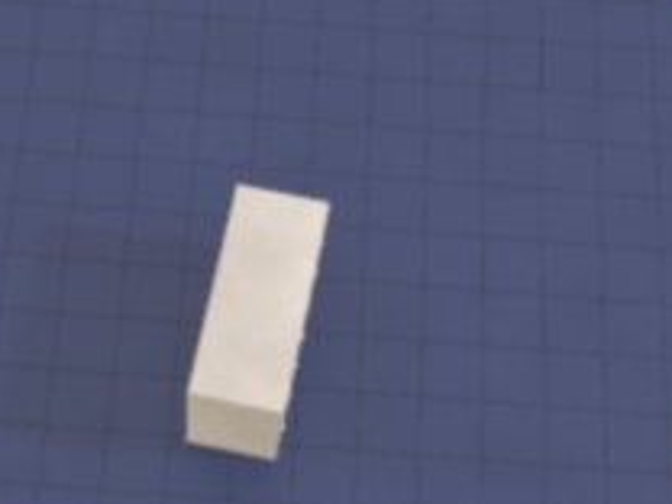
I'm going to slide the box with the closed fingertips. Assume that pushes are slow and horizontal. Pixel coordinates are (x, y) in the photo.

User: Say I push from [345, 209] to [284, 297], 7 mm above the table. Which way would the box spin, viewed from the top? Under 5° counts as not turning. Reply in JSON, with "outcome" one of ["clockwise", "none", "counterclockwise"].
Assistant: {"outcome": "none"}
